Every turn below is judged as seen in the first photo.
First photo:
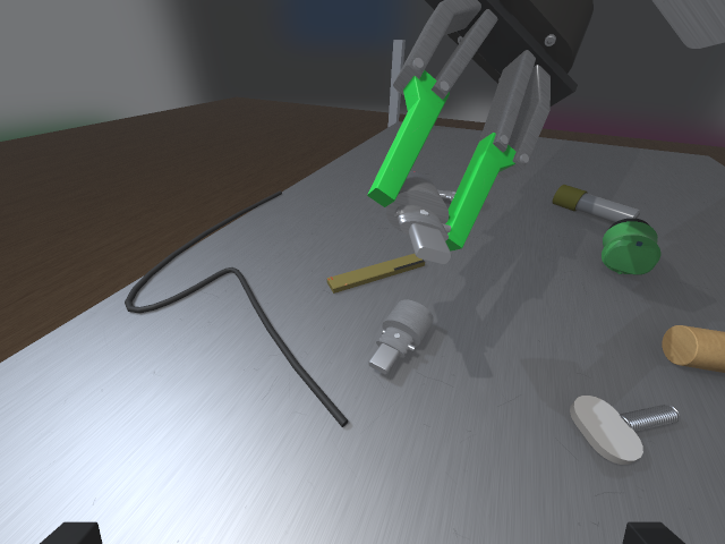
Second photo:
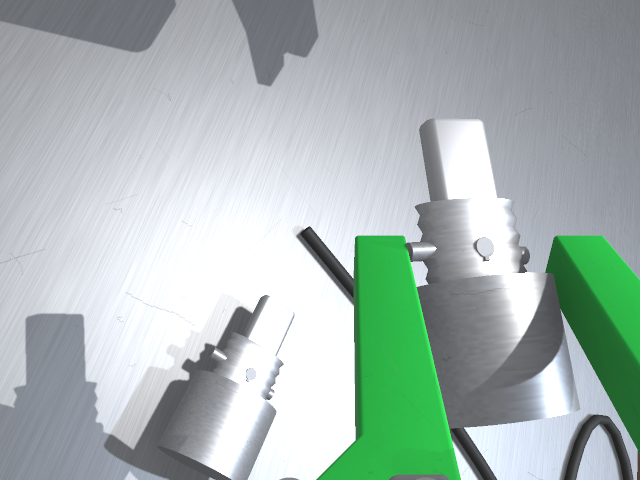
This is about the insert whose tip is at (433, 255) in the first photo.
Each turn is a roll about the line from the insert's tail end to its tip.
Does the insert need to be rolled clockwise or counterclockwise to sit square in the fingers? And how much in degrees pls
clockwise, 17°
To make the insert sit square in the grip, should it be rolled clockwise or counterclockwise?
clockwise
